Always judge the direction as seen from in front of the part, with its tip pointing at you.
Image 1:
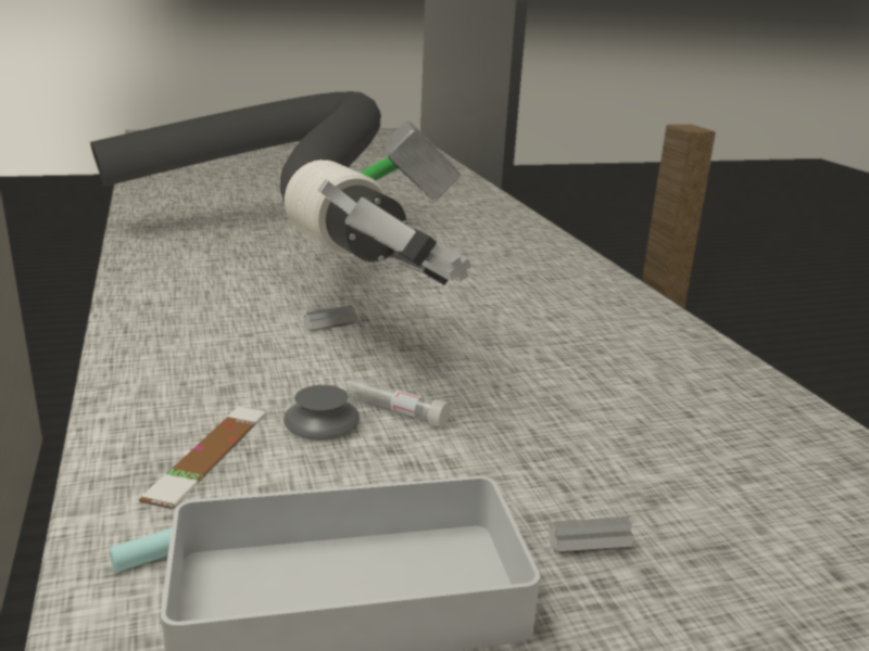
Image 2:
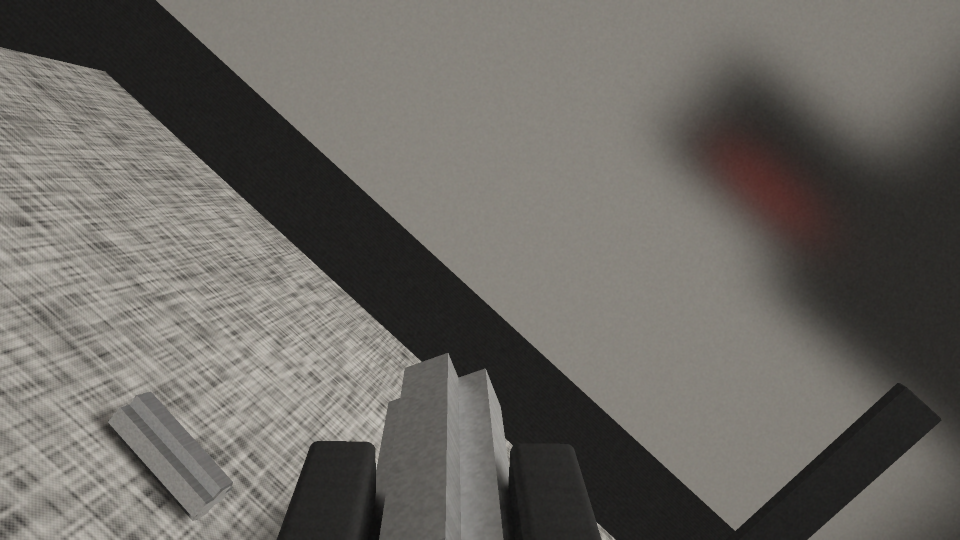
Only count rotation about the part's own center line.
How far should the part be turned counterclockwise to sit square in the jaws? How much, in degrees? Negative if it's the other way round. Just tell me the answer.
+21.9

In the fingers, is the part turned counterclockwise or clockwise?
Clockwise
